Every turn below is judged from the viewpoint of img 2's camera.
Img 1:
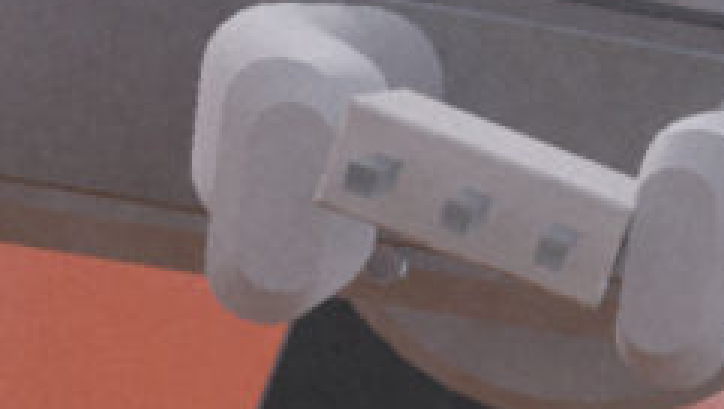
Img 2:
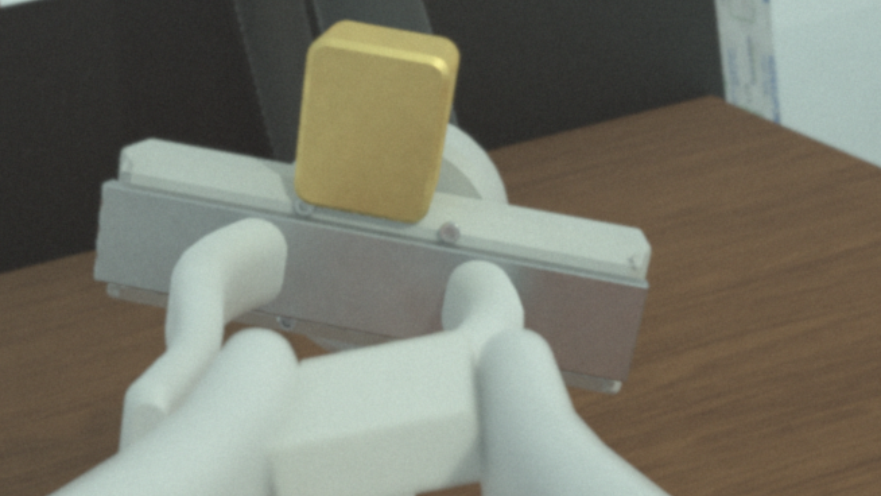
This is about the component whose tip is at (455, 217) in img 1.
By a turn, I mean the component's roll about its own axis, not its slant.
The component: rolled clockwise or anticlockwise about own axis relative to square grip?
anticlockwise
